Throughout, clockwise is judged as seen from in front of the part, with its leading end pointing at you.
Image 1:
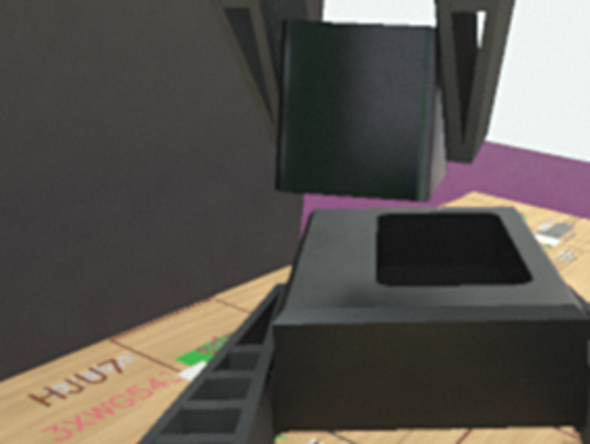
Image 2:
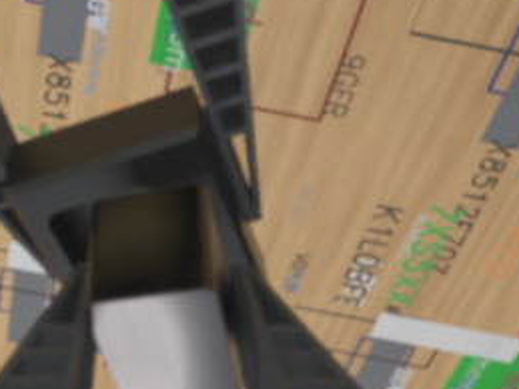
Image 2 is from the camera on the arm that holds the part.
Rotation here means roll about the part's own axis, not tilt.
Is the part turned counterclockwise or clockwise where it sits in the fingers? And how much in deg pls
clockwise, 13°

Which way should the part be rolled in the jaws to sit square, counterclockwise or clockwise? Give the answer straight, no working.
counterclockwise
